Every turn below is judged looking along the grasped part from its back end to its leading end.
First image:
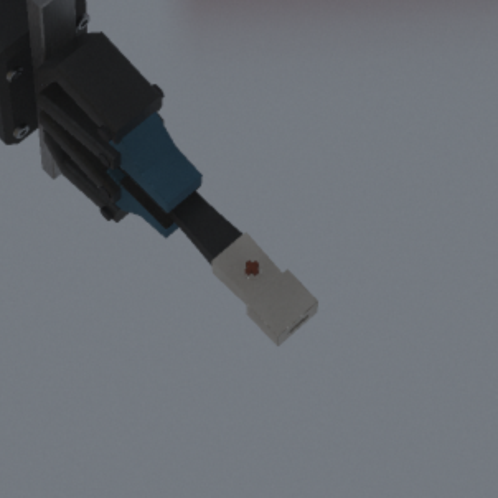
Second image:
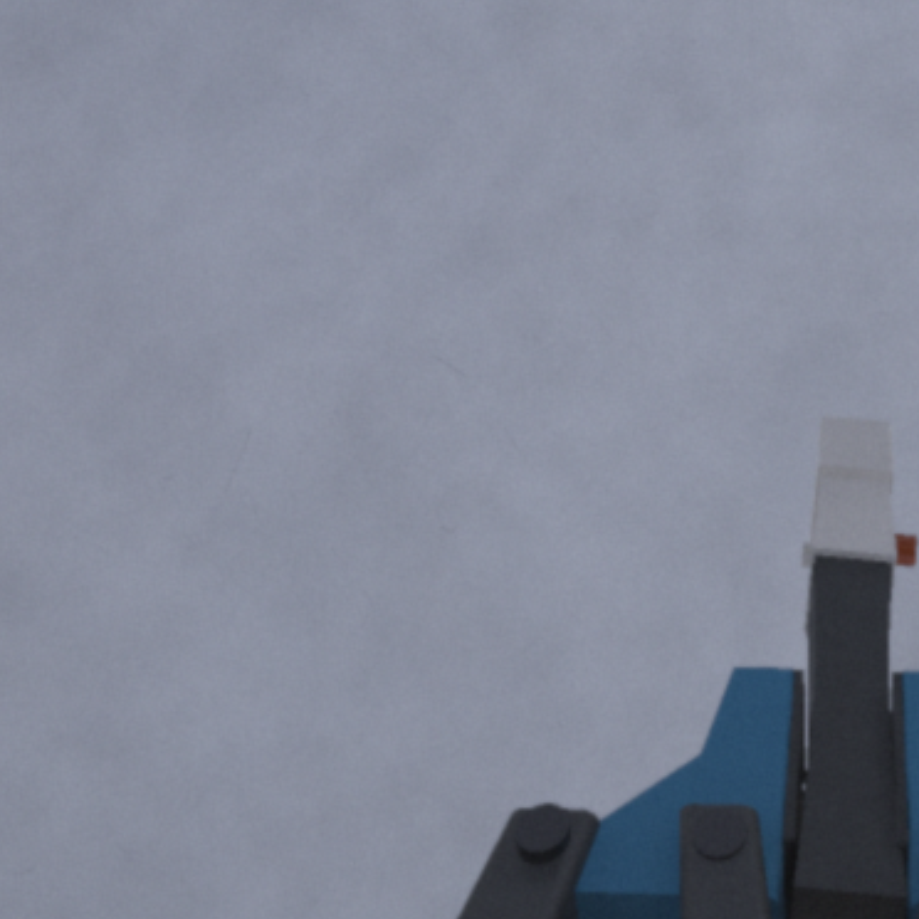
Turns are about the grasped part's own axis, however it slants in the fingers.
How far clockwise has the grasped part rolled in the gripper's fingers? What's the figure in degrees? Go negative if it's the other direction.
5.4
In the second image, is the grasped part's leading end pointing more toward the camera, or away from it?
Away
